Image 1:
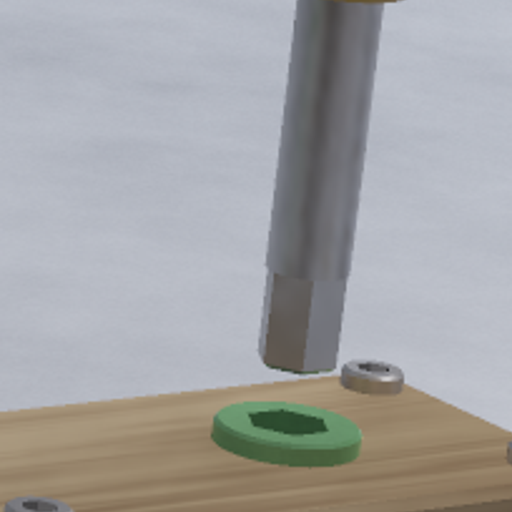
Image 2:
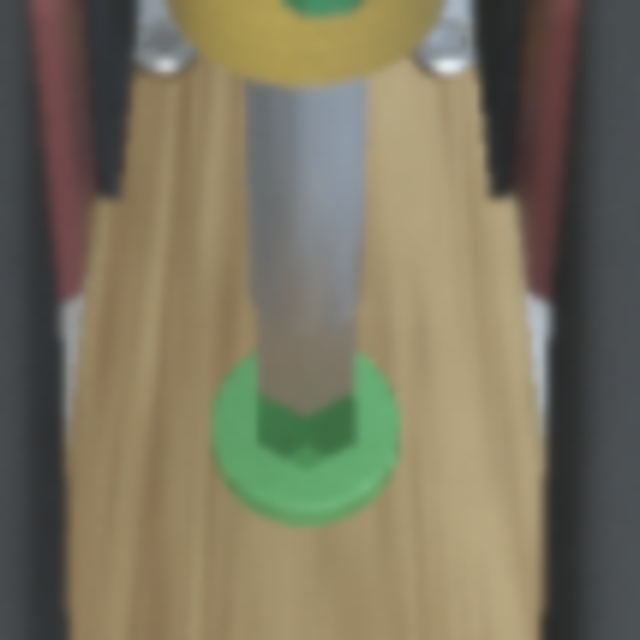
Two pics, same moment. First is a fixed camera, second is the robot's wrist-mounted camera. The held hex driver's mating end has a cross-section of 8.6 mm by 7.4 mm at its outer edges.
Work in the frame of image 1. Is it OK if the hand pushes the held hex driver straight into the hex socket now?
Yes. It's lined up and straight, so guide it straight in.
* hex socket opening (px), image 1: (288, 422)
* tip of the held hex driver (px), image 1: (296, 364)
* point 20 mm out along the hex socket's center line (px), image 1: (311, 232)
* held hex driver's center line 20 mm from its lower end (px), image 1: (319, 173)
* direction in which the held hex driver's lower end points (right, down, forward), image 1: [-0.09, 0.95, 0.30]
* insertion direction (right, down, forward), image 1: [-0.09, 0.95, 0.30]
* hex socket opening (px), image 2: (306, 417)
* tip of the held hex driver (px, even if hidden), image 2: (306, 370)
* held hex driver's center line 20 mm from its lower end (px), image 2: (306, 196)
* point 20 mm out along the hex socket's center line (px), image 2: (305, 251)
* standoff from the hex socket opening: 6 mm
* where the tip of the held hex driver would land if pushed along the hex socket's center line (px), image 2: (306, 419)
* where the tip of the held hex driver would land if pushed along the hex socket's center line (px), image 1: (289, 422)
